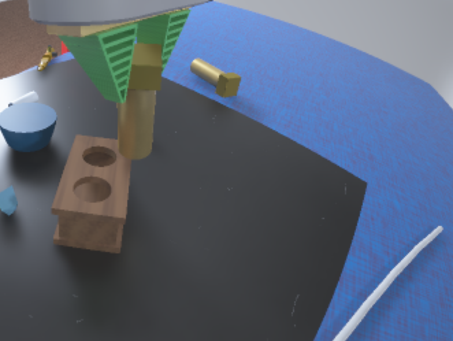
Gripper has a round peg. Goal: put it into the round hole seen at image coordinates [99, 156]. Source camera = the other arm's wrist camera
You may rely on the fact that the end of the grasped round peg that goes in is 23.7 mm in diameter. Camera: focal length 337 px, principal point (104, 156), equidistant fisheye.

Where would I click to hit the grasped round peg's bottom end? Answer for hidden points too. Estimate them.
(134, 149)
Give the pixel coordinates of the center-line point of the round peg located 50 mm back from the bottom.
(136, 89)
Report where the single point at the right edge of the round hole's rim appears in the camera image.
(116, 158)
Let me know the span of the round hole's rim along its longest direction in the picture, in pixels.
34 px
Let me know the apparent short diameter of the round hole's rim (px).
20 px
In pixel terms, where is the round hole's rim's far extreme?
(101, 146)
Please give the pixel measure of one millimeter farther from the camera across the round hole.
0.9
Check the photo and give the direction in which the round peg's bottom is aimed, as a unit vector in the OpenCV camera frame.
[0.04, 0.71, 0.70]
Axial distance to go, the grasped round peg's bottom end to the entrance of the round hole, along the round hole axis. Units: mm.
6 mm
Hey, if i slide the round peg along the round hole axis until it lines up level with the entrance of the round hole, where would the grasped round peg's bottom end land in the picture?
(133, 155)
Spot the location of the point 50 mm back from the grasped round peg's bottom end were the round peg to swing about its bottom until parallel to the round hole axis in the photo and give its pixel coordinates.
(144, 84)
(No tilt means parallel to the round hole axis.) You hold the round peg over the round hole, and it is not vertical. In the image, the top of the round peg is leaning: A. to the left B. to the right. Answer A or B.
A
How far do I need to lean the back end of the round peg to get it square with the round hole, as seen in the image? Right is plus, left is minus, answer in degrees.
5°
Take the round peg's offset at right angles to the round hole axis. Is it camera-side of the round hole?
No.
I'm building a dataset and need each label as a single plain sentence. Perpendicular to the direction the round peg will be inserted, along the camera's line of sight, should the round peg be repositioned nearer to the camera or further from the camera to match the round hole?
It should be repositioned nearer to the camera.
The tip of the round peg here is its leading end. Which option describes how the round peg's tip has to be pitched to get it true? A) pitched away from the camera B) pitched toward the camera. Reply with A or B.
B
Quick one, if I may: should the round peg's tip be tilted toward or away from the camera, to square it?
Toward
